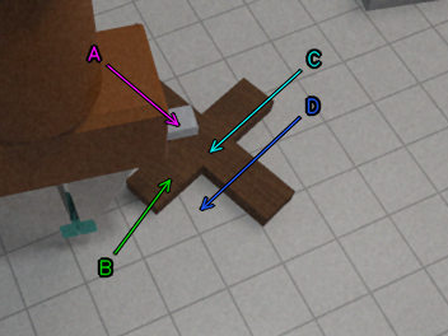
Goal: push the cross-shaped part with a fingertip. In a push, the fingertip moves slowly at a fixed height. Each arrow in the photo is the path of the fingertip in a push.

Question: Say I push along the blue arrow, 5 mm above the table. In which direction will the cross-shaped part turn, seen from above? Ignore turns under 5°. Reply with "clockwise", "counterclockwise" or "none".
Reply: clockwise
